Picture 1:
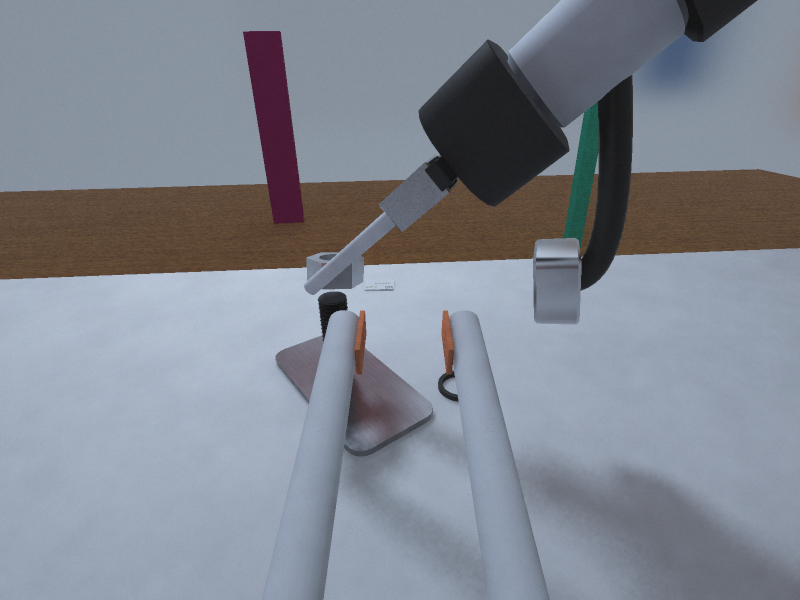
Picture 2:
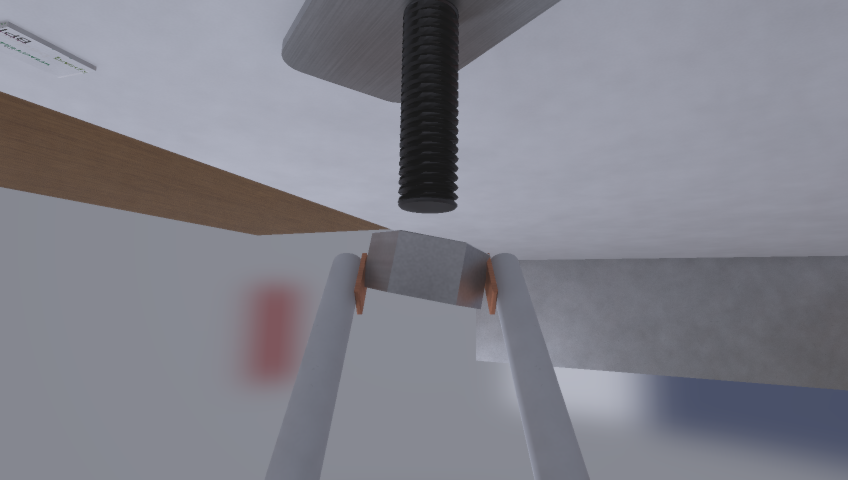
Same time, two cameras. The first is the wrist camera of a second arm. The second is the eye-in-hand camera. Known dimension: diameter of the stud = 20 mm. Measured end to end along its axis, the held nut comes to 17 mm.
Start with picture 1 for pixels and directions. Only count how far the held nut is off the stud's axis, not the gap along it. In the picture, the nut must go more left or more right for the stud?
More left
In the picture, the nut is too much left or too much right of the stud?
Too much right
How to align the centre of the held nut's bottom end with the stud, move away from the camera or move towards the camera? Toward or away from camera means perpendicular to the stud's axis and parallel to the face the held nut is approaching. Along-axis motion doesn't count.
away
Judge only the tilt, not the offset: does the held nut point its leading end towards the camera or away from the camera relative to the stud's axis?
towards
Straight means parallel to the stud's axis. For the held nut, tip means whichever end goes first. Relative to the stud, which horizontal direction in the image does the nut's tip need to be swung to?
Right
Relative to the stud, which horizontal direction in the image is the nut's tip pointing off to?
Left
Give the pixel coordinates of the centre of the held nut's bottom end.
(335, 282)
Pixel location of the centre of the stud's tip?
(332, 297)
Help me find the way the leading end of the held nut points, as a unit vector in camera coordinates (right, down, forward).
[-0.03, 0.95, 0.30]
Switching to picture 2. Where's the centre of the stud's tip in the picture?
(427, 207)
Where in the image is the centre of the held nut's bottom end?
(431, 243)
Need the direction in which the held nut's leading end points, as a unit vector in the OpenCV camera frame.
[0.19, -0.97, 0.13]
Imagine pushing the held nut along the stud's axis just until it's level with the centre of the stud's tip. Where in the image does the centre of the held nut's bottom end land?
(431, 204)
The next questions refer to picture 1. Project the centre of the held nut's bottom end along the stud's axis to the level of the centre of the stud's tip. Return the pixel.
(337, 298)
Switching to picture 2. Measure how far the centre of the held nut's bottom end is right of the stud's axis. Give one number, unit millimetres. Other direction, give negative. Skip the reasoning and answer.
1.3
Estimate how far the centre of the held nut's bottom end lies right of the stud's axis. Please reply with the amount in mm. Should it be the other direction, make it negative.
1.3
